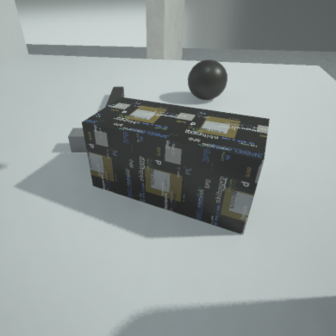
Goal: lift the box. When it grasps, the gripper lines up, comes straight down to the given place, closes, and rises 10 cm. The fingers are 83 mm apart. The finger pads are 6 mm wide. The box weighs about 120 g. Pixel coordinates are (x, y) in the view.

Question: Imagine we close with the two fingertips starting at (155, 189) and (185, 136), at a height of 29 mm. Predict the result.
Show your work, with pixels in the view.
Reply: Way in: clear.
The fingers overlap it by 35 mm from their tips.
Width at the pads: 60 mm
Once gripped, the pads press on it head-on.
Weight: about 120 g
Center of mass: (173, 155), 0 mm horizontally from the middle of where it's gripped
The pads can hold that.
Answer: It's held firmly, and lifts cleanly.
